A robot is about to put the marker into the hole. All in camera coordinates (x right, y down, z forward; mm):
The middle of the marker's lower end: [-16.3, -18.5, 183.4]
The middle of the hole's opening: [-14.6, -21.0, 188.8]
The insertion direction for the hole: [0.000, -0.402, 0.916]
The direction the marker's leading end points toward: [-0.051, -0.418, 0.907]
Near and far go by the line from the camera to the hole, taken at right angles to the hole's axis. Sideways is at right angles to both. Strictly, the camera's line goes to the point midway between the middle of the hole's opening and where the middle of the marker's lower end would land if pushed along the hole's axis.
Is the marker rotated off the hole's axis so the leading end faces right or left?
Left

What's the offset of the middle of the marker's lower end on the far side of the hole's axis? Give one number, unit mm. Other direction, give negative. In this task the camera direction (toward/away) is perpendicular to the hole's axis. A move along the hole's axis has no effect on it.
+0.5

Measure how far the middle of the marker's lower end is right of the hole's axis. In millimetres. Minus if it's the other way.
-1.6

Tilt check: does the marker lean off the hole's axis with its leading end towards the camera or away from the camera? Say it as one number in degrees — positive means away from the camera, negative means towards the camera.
0
